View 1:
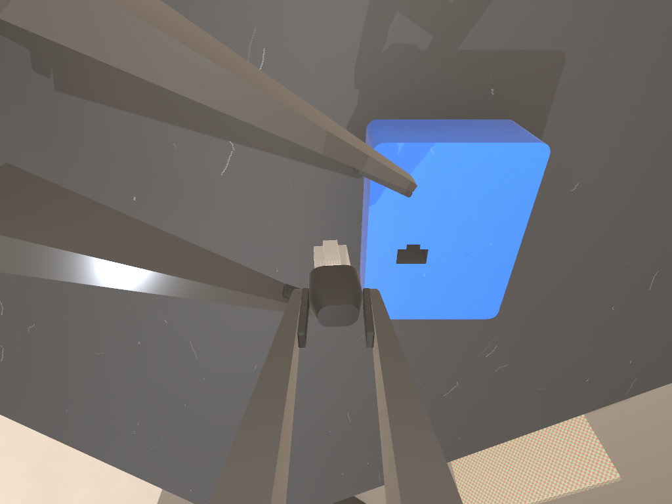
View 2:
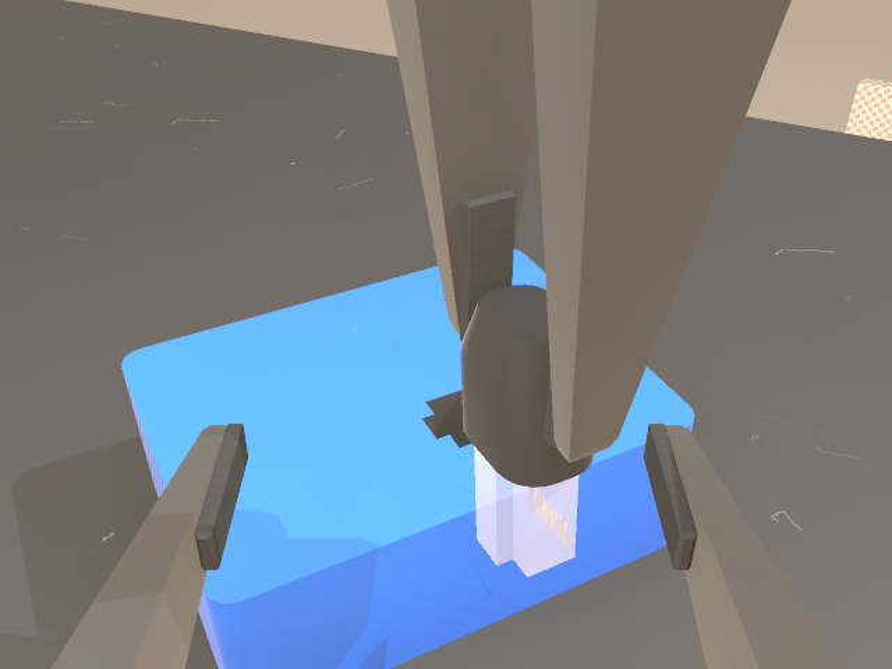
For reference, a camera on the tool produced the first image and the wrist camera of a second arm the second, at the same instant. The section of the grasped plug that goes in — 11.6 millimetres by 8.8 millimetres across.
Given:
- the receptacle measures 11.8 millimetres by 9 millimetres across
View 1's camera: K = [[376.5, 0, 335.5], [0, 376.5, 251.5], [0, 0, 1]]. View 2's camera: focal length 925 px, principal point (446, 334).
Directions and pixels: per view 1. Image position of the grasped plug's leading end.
(330, 252)

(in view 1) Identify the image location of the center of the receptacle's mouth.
(412, 256)

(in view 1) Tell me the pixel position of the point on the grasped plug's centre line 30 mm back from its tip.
(337, 310)

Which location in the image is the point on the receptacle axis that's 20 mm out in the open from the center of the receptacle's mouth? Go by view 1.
(421, 289)

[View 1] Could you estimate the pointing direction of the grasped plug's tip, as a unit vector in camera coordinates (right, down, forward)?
[-0.09, -0.56, 0.82]

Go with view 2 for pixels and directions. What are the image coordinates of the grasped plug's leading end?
(525, 537)

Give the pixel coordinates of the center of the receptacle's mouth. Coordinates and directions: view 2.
(461, 417)

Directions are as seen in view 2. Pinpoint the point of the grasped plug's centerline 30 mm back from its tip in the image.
(528, 331)

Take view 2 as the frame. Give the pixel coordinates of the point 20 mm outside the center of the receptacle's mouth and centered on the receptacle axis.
(462, 313)

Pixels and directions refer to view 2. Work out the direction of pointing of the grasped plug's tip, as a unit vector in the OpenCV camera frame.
[0.04, 0.84, 0.54]

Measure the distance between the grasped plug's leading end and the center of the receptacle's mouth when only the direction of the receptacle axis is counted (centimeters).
0.90 cm

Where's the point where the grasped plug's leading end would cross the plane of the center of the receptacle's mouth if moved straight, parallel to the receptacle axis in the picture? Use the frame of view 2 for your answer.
(522, 584)

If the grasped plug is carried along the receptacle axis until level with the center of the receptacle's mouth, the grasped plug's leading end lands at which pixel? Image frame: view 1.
(330, 239)

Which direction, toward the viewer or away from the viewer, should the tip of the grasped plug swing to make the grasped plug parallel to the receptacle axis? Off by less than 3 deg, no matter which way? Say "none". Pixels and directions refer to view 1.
none

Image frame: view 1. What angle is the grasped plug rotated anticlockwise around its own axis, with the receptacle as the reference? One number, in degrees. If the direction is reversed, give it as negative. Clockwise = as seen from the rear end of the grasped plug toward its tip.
0

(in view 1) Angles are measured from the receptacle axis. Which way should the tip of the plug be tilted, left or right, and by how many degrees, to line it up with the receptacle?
Right, 5 degrees

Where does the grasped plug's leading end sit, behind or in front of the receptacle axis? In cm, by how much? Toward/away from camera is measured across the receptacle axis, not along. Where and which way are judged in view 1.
In front, 1.32 cm

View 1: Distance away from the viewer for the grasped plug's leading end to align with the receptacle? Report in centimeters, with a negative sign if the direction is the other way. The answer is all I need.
1.32

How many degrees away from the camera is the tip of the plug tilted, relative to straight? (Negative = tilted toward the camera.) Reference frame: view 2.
-4°

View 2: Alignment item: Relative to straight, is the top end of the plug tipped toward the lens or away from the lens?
The top end is tipped 4° away from the lens.
